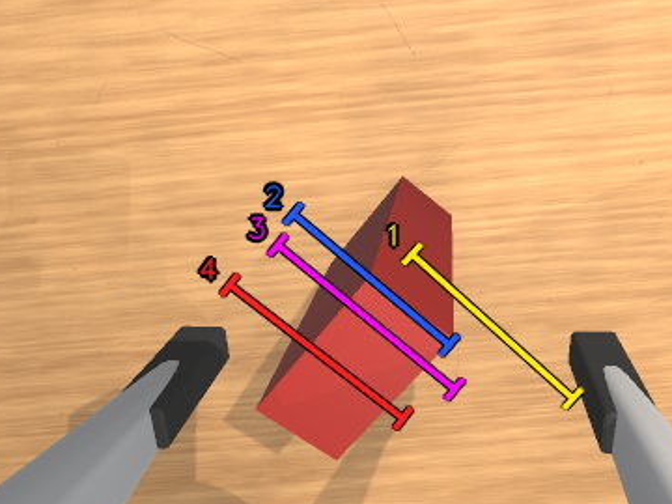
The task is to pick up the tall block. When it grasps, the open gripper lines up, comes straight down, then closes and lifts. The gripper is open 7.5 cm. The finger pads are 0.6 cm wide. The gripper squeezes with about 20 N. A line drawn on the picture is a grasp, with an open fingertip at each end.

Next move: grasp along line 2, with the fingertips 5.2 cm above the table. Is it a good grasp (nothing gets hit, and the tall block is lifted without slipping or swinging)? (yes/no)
yes
